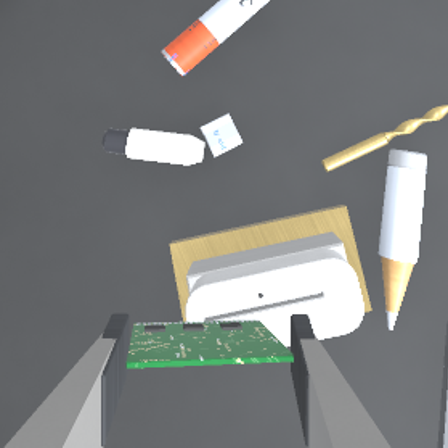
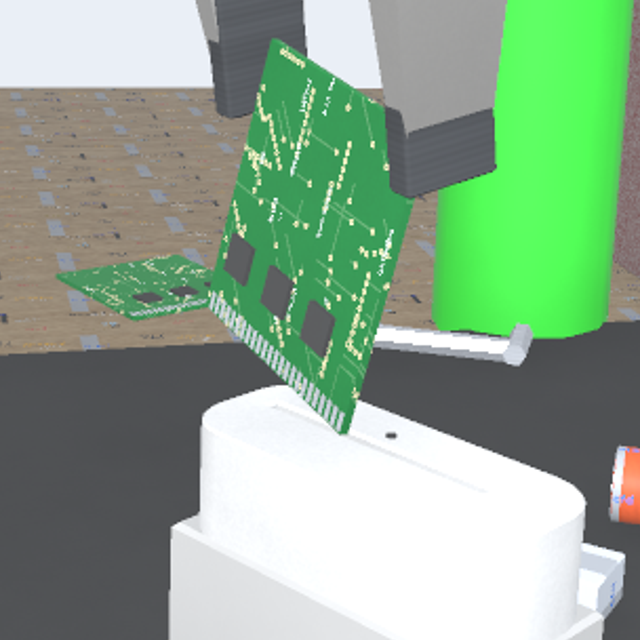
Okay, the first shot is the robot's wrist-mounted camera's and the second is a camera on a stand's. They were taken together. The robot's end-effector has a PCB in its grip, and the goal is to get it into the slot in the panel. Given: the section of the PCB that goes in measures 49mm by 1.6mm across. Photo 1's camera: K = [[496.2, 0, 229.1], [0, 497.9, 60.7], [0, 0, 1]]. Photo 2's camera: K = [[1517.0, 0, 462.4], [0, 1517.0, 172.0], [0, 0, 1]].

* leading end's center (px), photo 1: (197,323)
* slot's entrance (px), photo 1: (263,307)
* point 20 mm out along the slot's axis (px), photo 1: (264,324)
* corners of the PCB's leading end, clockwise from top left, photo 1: (135,323), (257,319), (257,323), (135,327)
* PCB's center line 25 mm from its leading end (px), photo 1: (203,338)
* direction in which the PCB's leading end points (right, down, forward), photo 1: [-0.14, 0.29, 0.95]
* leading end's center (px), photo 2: (272,366)
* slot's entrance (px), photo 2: (373,443)
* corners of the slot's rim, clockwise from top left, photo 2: (268,404), (277,401), (491,487), (482,491)
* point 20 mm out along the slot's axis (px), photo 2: (379,332)
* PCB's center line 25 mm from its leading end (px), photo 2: (305,240)
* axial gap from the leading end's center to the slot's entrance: 6.1 mm
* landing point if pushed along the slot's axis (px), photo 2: (270,398)
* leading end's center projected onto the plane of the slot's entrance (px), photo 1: (198,318)

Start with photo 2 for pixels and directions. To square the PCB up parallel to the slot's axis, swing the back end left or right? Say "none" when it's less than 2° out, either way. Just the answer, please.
left

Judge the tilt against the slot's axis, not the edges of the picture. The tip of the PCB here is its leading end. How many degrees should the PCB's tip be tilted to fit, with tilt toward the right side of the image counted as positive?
12°

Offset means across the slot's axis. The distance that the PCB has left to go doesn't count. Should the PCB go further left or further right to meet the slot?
right

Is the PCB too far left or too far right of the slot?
left

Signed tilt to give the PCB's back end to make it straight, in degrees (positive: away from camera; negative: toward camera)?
+5°

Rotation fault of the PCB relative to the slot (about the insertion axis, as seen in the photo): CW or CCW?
CW

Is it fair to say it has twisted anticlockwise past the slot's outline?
No

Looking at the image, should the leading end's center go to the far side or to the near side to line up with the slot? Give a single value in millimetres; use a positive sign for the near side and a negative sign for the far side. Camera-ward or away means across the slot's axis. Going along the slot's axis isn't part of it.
19.1

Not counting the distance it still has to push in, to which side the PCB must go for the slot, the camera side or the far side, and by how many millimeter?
To the camera side, 19.1 mm.
